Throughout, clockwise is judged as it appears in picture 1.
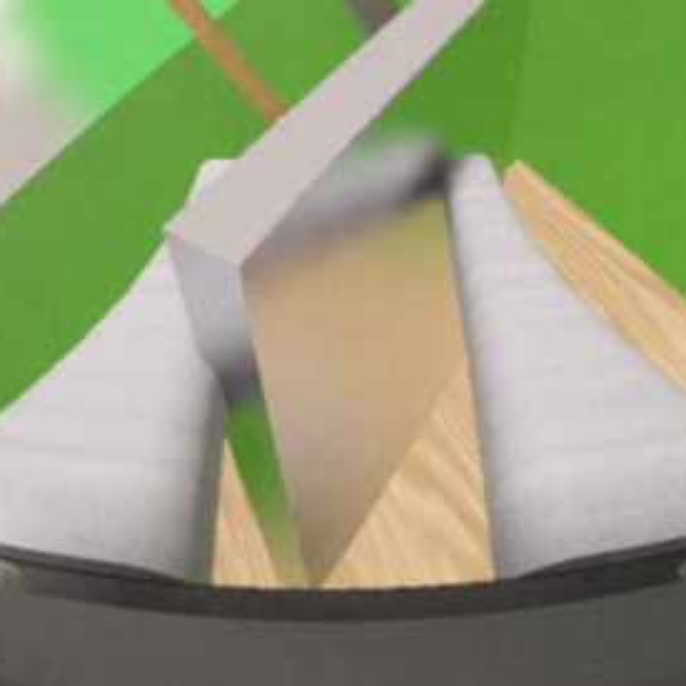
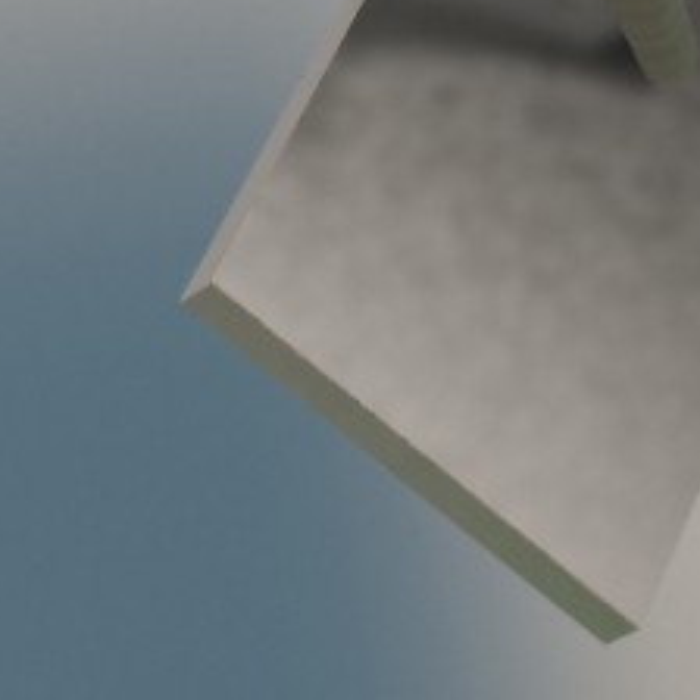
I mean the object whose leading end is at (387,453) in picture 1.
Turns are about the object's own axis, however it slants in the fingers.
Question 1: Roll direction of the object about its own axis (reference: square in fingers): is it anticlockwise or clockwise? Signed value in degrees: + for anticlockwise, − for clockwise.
-31
